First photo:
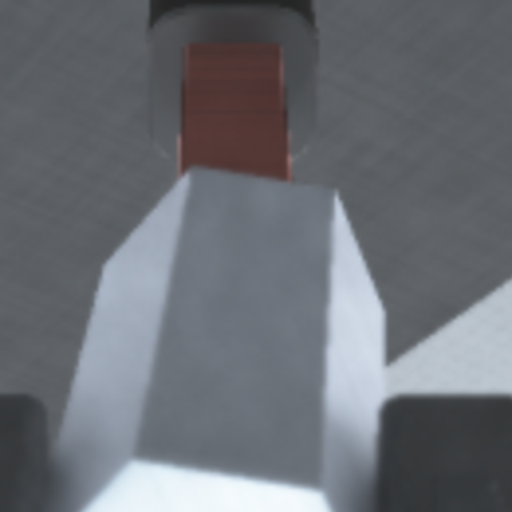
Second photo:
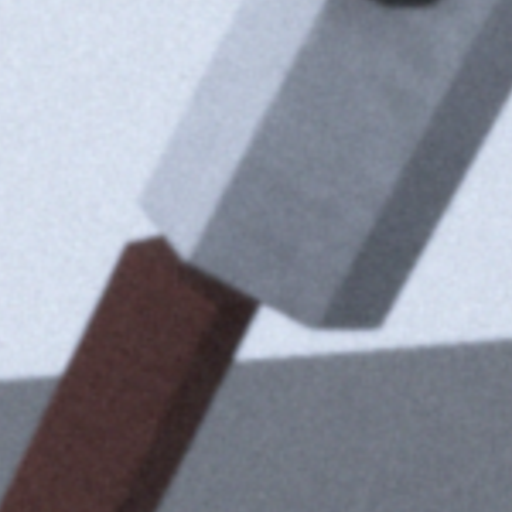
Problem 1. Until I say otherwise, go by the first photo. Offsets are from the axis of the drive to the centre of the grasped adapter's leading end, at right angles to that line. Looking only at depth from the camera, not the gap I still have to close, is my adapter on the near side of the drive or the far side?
It's on the near side.
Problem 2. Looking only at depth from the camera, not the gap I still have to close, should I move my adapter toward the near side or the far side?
Toward the far side.
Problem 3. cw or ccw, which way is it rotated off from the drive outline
ccw
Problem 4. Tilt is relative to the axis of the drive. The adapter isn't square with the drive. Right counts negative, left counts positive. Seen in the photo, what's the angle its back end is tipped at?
4°
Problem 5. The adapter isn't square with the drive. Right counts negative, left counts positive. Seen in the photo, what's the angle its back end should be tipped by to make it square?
-4°
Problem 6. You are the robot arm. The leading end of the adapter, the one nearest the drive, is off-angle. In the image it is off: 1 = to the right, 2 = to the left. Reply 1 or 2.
1
